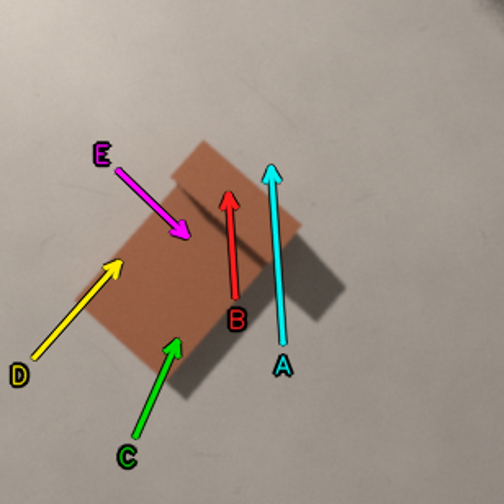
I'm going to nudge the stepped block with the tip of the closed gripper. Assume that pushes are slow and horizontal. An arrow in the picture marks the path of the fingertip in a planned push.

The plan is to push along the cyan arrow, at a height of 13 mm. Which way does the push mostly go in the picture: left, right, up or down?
up

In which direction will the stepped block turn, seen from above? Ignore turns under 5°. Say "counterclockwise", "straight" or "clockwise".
counterclockwise
